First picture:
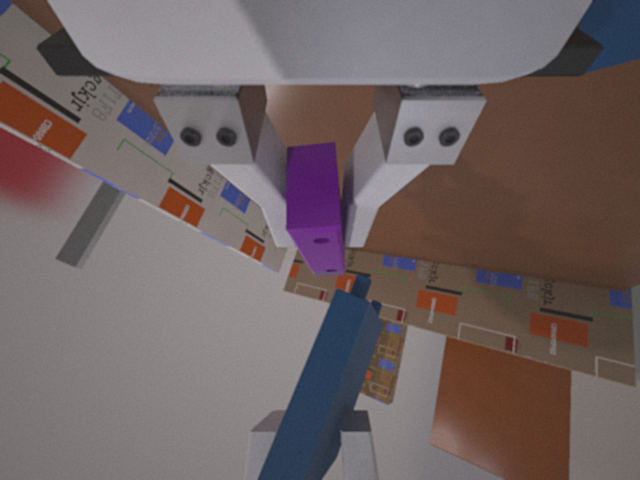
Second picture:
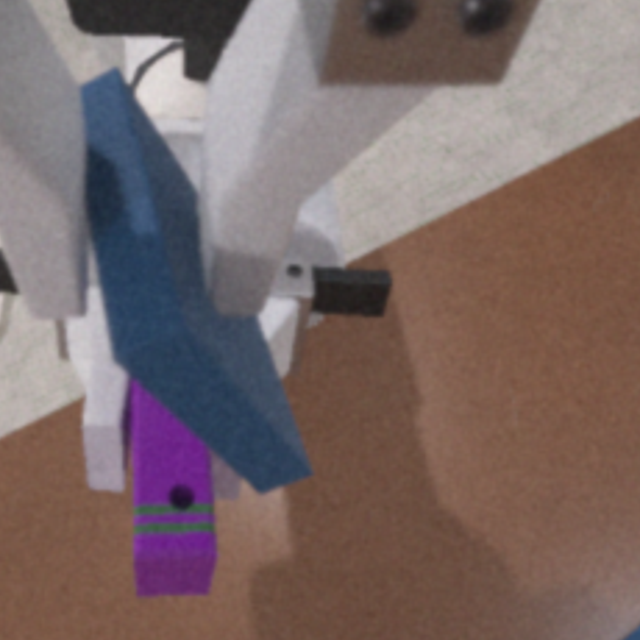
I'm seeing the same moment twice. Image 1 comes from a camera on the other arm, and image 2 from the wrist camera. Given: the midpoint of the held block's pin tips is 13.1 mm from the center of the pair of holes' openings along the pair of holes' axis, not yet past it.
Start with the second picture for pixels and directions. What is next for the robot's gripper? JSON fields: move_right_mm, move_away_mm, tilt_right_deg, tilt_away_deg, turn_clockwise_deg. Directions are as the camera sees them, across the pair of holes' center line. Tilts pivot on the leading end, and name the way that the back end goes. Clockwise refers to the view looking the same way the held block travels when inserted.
{"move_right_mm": -15.1, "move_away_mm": -2.6, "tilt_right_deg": 25, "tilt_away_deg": 6, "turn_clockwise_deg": 10}

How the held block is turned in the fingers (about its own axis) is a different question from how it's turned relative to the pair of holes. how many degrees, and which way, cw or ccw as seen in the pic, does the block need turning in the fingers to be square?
11° cw

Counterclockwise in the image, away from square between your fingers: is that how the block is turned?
Yes

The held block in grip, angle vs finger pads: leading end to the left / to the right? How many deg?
right, 26°
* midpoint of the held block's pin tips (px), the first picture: [372, 291]
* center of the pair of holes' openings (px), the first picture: [327, 258]
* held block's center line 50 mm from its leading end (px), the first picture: [314, 444]
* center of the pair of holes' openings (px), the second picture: [177, 405]
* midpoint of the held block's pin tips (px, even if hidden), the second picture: [258, 374]
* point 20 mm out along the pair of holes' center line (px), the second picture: [180, 356]
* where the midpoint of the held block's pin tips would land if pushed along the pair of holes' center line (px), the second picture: [251, 405]
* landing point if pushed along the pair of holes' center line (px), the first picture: [368, 256]
